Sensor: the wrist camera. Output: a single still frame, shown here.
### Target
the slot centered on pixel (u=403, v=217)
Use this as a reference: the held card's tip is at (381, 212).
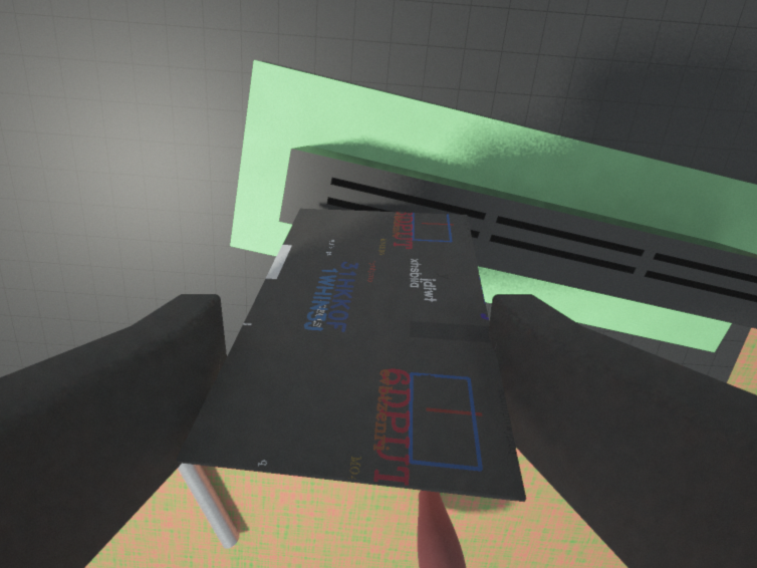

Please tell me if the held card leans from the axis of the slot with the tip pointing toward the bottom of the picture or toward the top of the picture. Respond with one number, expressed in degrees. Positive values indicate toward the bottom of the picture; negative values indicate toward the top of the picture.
-18

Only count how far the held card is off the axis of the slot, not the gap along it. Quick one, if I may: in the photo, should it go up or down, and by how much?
Down, 4 mm

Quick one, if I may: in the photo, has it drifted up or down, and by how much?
Up, 4 mm

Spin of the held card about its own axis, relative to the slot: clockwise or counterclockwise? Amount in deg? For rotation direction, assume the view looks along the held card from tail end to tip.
counterclockwise, 13°

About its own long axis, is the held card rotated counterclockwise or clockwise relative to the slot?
counterclockwise

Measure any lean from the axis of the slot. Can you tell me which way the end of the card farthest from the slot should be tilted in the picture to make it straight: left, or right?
Right

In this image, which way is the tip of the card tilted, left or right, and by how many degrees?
Right, 6 degrees

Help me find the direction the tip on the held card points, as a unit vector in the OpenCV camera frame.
[0.12, -0.60, 0.79]

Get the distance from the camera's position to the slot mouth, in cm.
14.3 cm

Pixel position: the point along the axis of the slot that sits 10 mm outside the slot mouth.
(406, 223)

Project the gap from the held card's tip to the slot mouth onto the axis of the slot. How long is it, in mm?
Can't tell exactly from nearly end-on: about 0 to 14 mm. A side view would settle it.

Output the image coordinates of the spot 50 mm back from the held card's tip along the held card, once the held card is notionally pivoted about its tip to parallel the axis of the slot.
(392, 256)

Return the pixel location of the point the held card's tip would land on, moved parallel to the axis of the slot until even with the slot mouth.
(380, 206)

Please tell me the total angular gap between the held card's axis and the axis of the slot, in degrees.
19°
